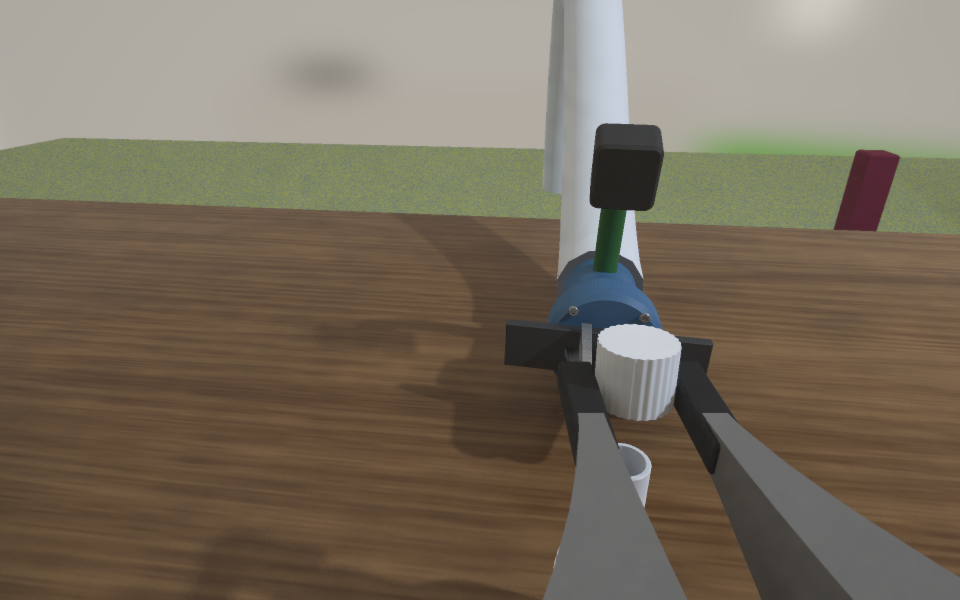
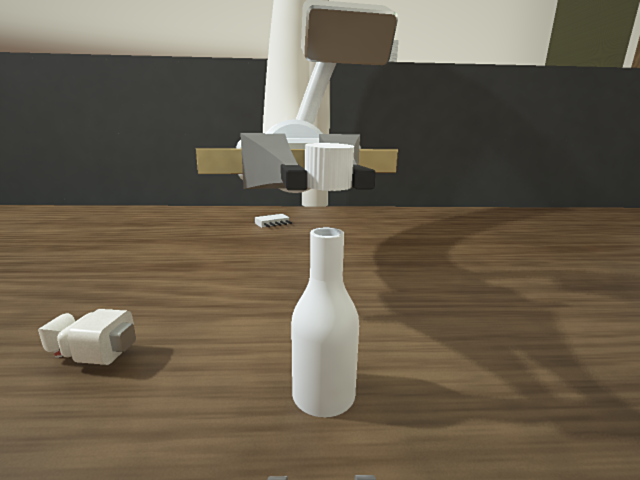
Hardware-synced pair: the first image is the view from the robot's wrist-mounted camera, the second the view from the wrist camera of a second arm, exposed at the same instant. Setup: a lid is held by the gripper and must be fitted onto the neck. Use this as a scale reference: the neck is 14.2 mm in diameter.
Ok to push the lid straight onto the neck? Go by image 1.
No. Swing the lid's upper end 3° closer to the camera, pivoting on its bottom. Then push it straight on.
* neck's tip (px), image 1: (623, 460)
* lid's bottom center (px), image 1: (632, 398)
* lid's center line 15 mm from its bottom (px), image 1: (638, 343)
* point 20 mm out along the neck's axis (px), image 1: (632, 396)
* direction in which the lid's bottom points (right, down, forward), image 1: [0.01, 0.93, 0.37]
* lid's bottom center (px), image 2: (327, 185)
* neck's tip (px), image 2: (327, 232)
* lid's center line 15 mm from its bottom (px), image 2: (329, 147)
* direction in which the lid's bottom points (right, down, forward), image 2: [-0.04, 0.93, 0.36]
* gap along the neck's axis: 19.5 mm
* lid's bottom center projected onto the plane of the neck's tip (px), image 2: (326, 231)
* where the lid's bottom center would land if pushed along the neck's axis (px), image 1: (623, 461)
